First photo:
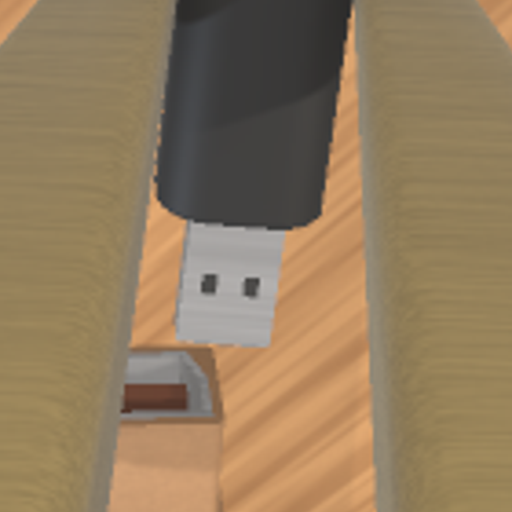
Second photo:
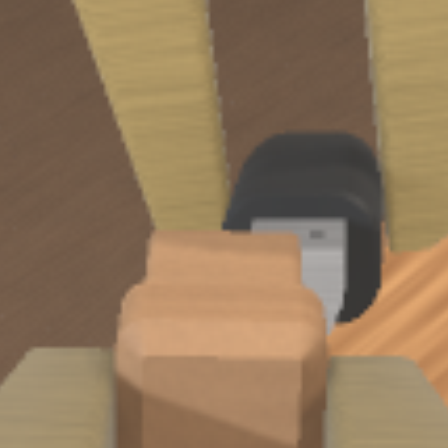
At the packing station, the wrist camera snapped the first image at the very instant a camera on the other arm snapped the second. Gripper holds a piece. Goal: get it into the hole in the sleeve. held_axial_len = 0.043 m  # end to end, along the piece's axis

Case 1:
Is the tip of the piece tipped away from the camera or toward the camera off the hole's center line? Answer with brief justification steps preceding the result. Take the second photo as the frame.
Tip at (294, 293)
30 mm back along its center line: (308, 216)
If it were straight, that would be at (288, 176)
The difference has a component of 39.3 px away from the camera
At about 10.07 px/mm, that's 39.3 / 10.07 = 3.9 mm
Its tail end leans asin(3.9 / 30) = 7° that way, so its tip points toward the camera
Answer: Toward
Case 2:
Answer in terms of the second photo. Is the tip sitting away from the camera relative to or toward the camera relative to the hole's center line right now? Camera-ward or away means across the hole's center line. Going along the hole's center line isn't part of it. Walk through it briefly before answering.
The second photo: tip at (294, 293), hole at (223, 297)
The first photo: tip at (219, 326), hole at (151, 384)
Let g be the gap along the axis, d the offset away from the second photo's camera, and s the offset to the right in the second photo
s ≈ 5.8 mm
In the second photo it looks 0.4 mm out along the axis: 0.37 g - 0.93 d + 0.04 s = 0.4
In the first photo it looks 5.2 mm out along the axis: 0.8 g + 0.59 d + 0.04 s = 5.2
Solving: g = 4.9 mm, d = 1.8 mm
Answer: Away
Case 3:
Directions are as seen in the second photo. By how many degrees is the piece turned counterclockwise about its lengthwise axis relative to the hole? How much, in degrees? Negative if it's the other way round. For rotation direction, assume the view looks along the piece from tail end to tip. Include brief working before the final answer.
Across its tip, its midline runs from (246, 294) to (343, 293)
Matched to the hole, that would run from (246, 291) to (343, 296)
So it's rolled about 4° clockwise
Answer: -4
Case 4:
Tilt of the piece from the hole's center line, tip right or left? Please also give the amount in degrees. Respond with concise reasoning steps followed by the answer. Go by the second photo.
Tip at (294, 293)
30 mm back along its center line: (308, 216)
If it were straight, that would be at (288, 176)
The difference has a component of 19.9 px right
At about 10.54 px/mm, that's 19.9 / 10.54 = 1.9 mm
Its tail end leans asin(1.9 / 30) = 4° that way, so its tip points left
Answer: Left, 4 degrees
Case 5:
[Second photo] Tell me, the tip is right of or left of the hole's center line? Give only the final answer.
Right
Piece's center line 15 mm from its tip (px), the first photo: (241, 166)
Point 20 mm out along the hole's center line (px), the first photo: (163, 185)
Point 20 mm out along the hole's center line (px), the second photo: (225, 212)
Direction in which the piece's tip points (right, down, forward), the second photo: [-0.06, 0.35, -0.94]
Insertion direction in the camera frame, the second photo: [0.01, 0.46, -0.89]
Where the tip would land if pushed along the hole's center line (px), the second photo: (295, 316)
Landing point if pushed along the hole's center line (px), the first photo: (216, 372)
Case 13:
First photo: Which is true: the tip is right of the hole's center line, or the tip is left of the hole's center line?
Right
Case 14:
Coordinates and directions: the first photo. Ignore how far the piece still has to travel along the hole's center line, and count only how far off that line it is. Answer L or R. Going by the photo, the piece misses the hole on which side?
R
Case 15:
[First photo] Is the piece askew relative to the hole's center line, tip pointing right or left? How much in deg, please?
Left, 3 degrees
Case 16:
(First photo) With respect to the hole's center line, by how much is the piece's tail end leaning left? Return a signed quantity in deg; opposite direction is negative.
-3
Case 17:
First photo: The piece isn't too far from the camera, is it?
Yes, it is.
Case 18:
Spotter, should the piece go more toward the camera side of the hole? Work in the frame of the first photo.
Yes
